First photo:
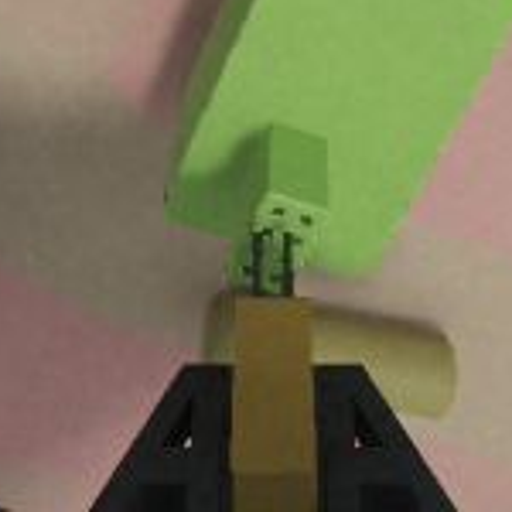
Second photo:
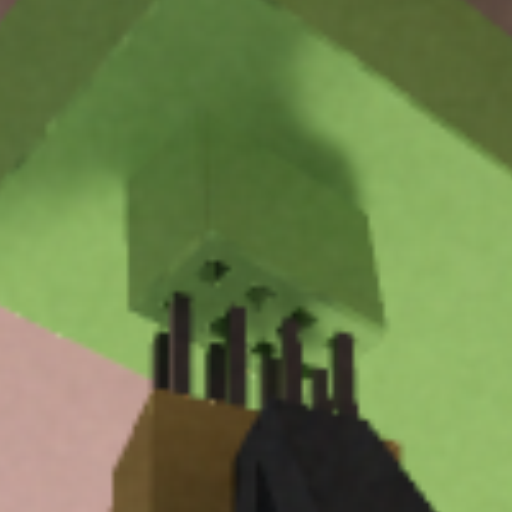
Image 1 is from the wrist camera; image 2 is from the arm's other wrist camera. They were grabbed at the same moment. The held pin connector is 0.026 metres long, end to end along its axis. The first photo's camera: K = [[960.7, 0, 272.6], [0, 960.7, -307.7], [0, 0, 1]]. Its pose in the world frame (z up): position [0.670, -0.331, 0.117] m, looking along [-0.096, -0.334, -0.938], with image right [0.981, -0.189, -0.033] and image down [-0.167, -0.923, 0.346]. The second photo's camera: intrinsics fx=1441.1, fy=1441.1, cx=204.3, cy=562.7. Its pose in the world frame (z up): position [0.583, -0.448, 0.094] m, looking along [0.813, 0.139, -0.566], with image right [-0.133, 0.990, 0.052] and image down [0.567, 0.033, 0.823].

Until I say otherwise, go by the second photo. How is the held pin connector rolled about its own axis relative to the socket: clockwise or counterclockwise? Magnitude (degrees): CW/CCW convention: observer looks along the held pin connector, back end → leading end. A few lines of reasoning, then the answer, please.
Across its leading end, its midline runs from [163, 316] to [337, 357]
Matched to the socket, that would run from [179, 296] to [320, 375]
So it's rolled about 20° counterclockwise
=> 20 degrees counterclockwise
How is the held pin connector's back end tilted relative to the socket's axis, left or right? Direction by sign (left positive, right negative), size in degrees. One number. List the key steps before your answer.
Leading end at [252, 337]
10 mm back along its center line: [255, 465]
If it were straight, that would be at [264, 463]
The difference has a component of 9.2 px left
At about 17.16 px/mm, that's 9.2 / 17.16 = 0.5 mm
Its back end leans asin(0.5 / 10) = 3° that way, so its leading end points right
=> 3
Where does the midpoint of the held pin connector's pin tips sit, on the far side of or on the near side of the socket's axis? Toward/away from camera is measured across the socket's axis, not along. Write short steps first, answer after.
The second photo: leading end at [252, 337], socket at [260, 325]
The first photo: leading end at [272, 265], socket at [276, 247]
Let g be the gap along the axis, d the offset away from the second photo's camera, and s the offset to the right in the second photo
s ≈ -0.6 mm
In the second photo it looks 0.7 mm out along the axis: 0.72 g + 0.69 d = 0.7
In the first photo it looks 1.9 mm out along the axis: 0.77 g - 0.28 d - 0.58 s = 1.9
Solving: g = 1.7 mm, d = -0.8 mm
=> Near side
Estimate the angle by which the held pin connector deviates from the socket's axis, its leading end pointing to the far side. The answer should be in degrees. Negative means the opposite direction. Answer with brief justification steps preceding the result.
If it were straight, the held pin connector would be seen about 47° from end-on
It's seen about 48° from end-on
Its back end leans 48 - 47 = 1° to the far side, so its leading end points to the near side
=> -1
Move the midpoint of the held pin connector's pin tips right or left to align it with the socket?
Right
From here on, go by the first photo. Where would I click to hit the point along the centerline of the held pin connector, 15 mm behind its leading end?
[272, 398]
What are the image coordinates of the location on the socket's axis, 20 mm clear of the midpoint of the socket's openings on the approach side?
[270, 421]
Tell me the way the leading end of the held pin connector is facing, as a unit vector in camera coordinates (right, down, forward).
[0.00, -0.39, 0.92]
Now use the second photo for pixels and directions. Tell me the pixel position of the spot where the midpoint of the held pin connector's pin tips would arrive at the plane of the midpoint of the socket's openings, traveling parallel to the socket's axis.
[250, 317]
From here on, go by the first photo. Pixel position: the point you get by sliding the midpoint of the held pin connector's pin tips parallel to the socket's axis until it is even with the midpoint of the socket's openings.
[272, 252]
